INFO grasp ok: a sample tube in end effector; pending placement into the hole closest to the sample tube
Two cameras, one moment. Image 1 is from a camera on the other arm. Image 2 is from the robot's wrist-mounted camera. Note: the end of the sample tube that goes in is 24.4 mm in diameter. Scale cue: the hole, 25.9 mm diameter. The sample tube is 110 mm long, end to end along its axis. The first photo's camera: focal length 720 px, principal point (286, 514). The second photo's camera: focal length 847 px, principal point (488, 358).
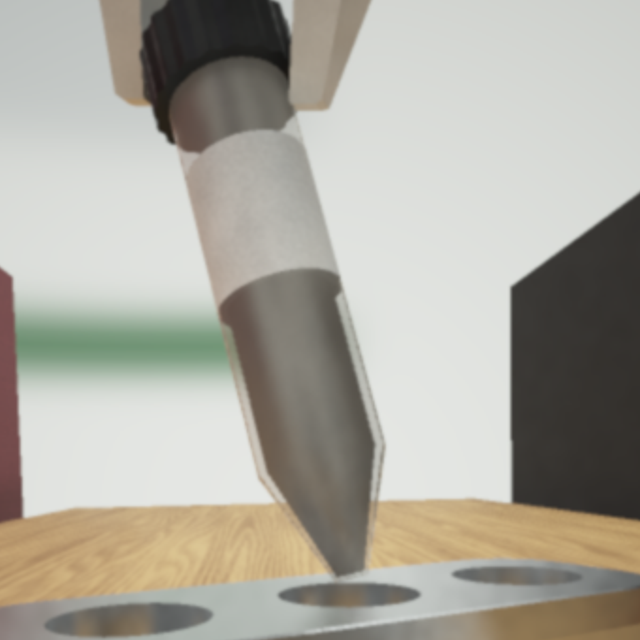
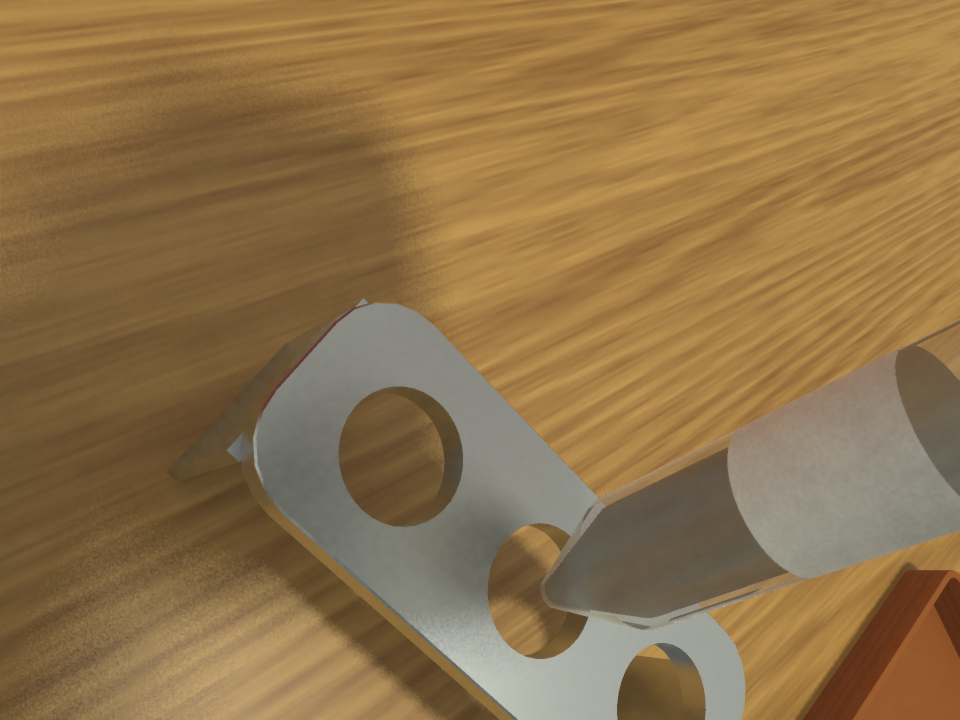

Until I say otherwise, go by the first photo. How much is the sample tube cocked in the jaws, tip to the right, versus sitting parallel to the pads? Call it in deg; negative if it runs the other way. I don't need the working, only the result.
27
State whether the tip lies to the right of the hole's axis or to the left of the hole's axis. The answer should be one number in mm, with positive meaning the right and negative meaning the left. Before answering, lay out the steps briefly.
Tip at (351, 578), hole at (348, 593)
Gap along the axis ≈ 2.8 mm
Pushed straight in, it lands at (351, 593)
Its miss has a component of 3.1 px to the right
Scale that way ≈ 5.53 px/mm
Offset = 3.1 / 5.53 = 0.6 mm
Answer: 0.6
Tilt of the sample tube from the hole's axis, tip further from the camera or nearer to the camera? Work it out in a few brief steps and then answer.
If it were straight, the sample tube would be seen about 81° from end-on
It's seen about 91° from end-on
Its tail end leans 91 - 81 = 10° further from the camera, so its tip points nearer to the camera
Answer: nearer
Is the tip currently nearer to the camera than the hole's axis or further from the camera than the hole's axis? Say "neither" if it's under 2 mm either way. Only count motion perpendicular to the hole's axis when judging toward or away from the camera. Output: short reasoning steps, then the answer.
The first photo: tip at (351, 578), hole at (348, 593)
The second photo: tip at (552, 592), hole at (542, 589)
Let g be the gap along the axis, d the offset away from the first photo's camera, and s the offset to the right in the first photo
s ≈ 0.6 mm
In the first photo it looks 2.8 mm out along the axis: 0.98 g + 0.17 d = 2.8
In the second photo it looks 2.0 mm out along the axis: 0.61 g + 0.73 d + 0.32 s = 2.0
Solving: g = 2.8 mm, d = 0.1 mm
Answer: neither
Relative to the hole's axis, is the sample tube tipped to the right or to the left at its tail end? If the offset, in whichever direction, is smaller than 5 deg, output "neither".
left
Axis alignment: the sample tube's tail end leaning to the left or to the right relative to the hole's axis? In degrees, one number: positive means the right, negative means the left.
-13
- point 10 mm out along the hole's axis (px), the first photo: (347, 538)
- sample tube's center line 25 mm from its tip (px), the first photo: (317, 447)
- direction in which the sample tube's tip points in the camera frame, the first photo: [0.24, 0.96, -0.13]
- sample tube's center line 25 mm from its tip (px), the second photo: (644, 554)
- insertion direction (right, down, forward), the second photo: [-0.56, 0.20, 0.81]
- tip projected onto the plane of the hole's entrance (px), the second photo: (543, 592)
